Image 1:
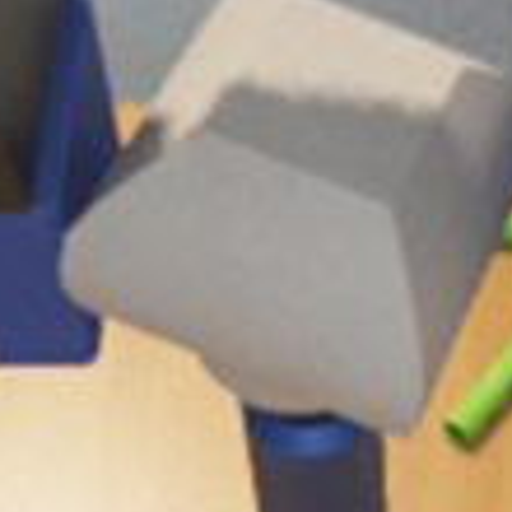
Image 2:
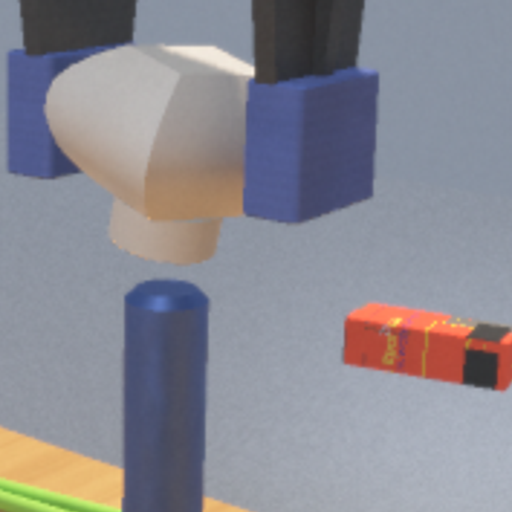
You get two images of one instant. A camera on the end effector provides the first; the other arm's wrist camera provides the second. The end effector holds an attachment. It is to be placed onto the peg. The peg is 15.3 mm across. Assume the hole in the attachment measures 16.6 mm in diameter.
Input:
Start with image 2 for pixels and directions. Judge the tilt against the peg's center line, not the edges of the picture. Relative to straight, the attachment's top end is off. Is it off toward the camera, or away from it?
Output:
toward
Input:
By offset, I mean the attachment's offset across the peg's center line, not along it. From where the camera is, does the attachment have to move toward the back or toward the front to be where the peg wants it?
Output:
front
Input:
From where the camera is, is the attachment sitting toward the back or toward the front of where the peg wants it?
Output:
back
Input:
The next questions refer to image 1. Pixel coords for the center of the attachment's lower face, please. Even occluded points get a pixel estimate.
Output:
(286, 333)
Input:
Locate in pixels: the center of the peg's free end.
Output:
(309, 383)
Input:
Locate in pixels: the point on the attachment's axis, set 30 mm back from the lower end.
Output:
(330, 130)
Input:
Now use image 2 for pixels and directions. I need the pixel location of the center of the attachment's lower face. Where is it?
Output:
(161, 242)
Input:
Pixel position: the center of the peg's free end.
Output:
(166, 287)
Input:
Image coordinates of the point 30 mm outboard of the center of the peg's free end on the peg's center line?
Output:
(170, 122)
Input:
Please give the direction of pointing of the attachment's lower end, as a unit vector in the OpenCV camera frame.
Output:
[-0.19, 0.92, 0.33]
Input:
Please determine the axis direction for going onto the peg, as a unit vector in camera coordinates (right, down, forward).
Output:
[-0.03, 0.97, 0.24]
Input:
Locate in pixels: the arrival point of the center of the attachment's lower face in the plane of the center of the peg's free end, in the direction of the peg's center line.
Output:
(160, 285)
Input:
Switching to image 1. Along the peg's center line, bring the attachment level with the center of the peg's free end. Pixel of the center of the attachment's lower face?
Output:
(292, 378)
